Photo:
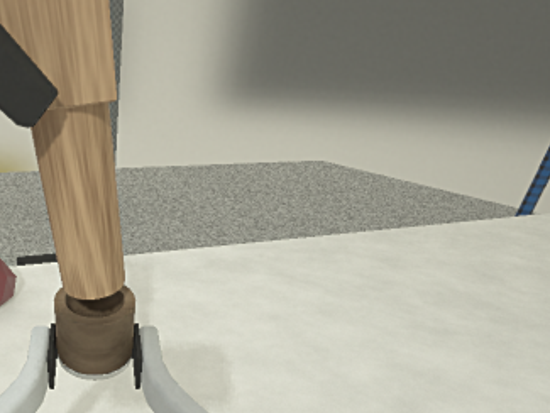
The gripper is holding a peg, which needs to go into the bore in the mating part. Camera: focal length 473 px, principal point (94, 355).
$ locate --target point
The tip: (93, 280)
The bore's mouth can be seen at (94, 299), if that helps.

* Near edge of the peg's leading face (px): (93, 299)
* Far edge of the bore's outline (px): (94, 281)
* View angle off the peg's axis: 57.0 degrees
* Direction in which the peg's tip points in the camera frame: [0.12, 0.73, 0.67]
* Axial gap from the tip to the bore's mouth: 10.3 mm
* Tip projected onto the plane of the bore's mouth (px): (93, 308)
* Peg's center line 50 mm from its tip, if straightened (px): (93, 94)
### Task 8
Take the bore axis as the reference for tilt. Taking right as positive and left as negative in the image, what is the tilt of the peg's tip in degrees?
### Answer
7.1°
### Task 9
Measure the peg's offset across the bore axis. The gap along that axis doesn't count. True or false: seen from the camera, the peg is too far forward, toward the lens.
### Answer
True
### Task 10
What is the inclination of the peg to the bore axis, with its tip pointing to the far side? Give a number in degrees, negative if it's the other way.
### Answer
-0.8
